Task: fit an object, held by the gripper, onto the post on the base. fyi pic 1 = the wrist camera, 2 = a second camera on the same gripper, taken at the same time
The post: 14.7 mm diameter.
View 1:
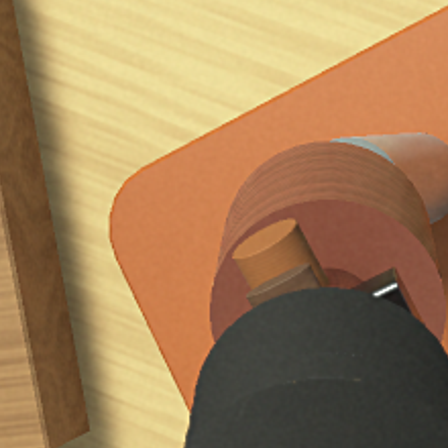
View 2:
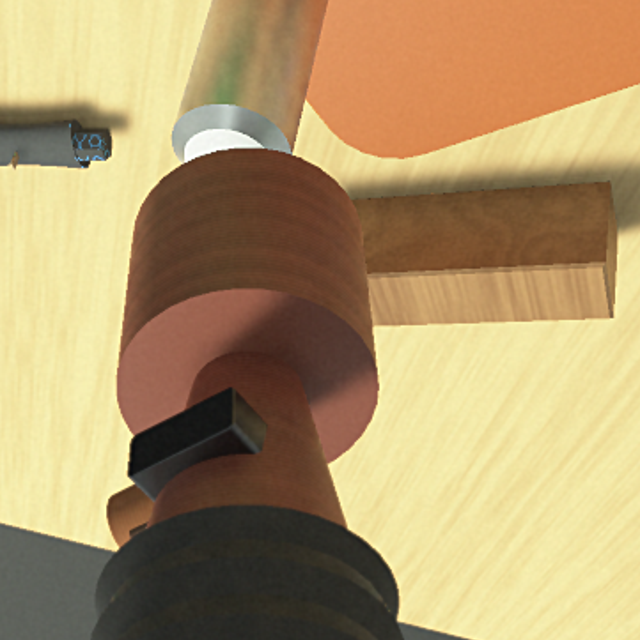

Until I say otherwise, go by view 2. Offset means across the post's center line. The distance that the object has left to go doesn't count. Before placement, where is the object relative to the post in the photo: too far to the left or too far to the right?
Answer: It's too far to the right.
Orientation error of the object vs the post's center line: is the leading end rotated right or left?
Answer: Left
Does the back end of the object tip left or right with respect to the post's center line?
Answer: Right
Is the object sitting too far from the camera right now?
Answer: No
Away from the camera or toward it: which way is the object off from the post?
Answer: toward
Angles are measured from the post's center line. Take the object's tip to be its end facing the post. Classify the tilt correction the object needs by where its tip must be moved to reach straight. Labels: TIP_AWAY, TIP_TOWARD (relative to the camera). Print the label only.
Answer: TIP_TOWARD
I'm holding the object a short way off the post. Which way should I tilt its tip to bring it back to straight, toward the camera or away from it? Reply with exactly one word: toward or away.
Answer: toward
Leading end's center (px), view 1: (327, 245)
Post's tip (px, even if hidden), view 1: (344, 195)
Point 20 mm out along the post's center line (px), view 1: (305, 204)
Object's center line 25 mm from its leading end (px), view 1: (327, 316)
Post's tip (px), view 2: (227, 161)
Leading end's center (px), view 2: (247, 245)
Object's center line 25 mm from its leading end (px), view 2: (247, 394)
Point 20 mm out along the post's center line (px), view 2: (192, 293)
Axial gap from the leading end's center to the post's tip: 13.9 mm
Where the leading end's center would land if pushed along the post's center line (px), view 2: (269, 155)
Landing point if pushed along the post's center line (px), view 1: (353, 237)
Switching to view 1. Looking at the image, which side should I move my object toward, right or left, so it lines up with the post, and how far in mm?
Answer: Left, 1.2 mm
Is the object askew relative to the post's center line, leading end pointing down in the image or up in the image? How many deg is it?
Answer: 13 degrees up
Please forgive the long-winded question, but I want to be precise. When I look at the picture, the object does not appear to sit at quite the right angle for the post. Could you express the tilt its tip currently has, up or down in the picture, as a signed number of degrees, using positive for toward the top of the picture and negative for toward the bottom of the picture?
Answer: +13°
